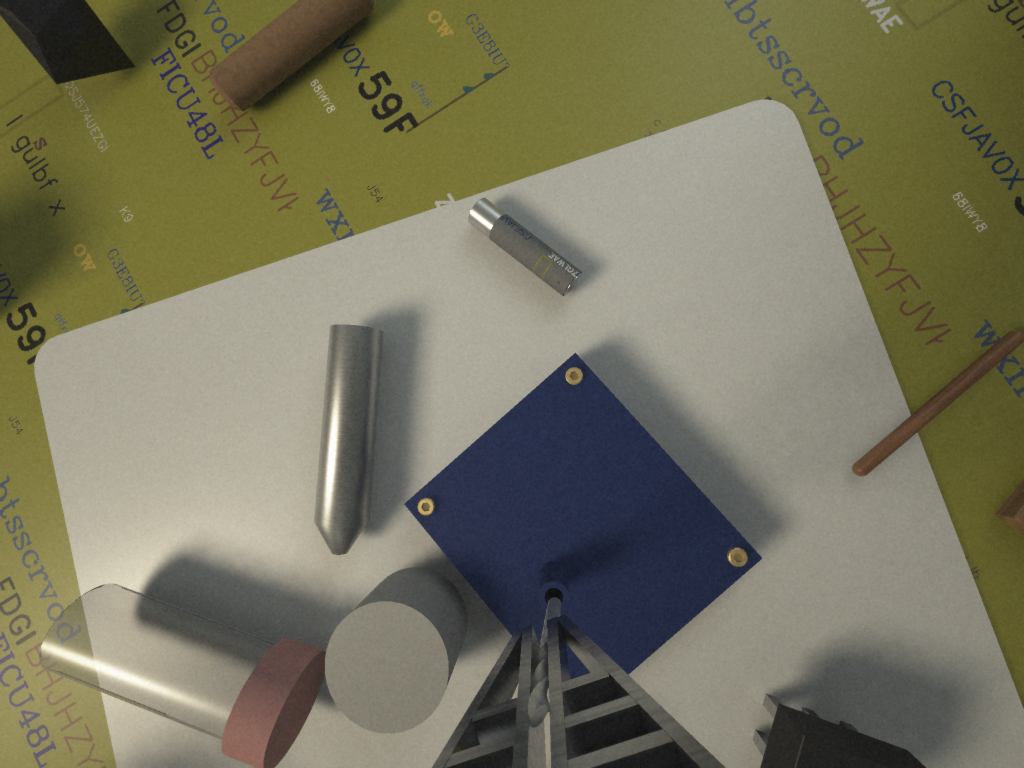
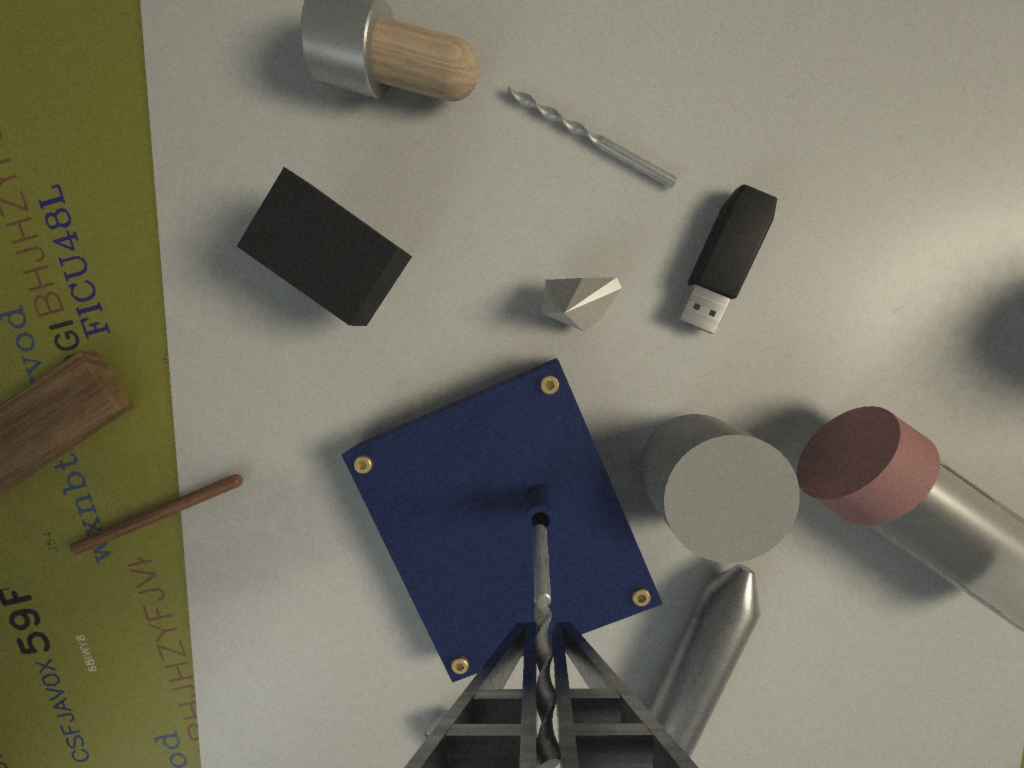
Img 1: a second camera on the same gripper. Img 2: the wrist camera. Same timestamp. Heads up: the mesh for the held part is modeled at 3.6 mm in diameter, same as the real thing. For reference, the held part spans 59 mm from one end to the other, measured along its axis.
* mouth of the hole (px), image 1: (553, 597)
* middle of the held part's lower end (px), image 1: (554, 604)
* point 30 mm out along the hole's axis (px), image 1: (555, 652)
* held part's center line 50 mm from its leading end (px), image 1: (542, 687)
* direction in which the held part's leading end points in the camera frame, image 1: [0.13, 0.20, 0.97]
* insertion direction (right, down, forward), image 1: [0.08, 0.07, 0.99]
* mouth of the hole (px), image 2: (540, 521)
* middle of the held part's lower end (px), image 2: (539, 529)
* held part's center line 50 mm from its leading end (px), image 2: (546, 704)
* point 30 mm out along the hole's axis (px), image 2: (542, 580)
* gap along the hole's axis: 5 mm
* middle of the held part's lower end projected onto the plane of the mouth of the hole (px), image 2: (539, 521)
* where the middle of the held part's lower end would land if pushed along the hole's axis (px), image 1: (554, 596)

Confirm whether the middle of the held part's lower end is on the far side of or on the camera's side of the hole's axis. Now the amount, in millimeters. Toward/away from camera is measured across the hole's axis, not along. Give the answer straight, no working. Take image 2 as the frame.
0 mm

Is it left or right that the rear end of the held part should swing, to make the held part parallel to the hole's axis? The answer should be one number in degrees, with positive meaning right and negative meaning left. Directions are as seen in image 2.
0

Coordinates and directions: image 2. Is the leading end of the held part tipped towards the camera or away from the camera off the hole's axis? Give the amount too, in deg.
towards, 8 degrees

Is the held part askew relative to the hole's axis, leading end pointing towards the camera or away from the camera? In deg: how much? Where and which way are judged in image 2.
towards, 8 degrees
